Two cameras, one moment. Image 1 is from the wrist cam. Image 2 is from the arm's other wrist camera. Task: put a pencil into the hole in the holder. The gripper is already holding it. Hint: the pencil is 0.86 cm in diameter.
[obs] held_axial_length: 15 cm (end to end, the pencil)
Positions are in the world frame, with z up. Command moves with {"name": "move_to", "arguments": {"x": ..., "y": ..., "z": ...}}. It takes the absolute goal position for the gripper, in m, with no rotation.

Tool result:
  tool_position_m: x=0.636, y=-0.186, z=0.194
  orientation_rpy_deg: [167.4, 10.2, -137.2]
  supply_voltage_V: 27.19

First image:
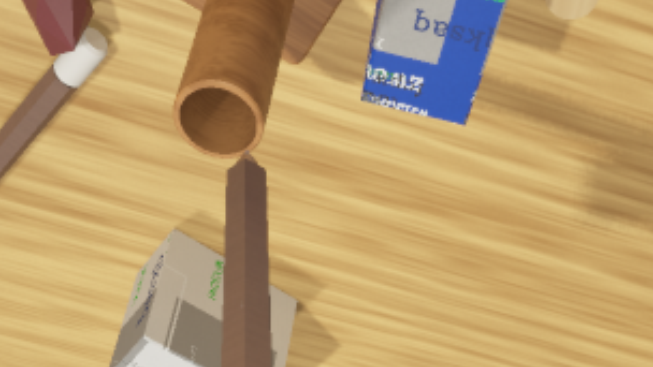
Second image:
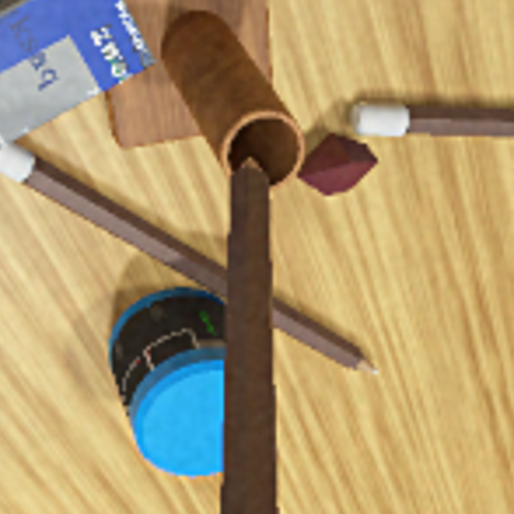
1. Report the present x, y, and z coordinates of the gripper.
x=0.636, y=-0.186, z=0.194
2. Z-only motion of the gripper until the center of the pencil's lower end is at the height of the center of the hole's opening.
{"name": "move_to", "arguments": {"x": 0.636, "y": -0.186, "z": 0.182}}
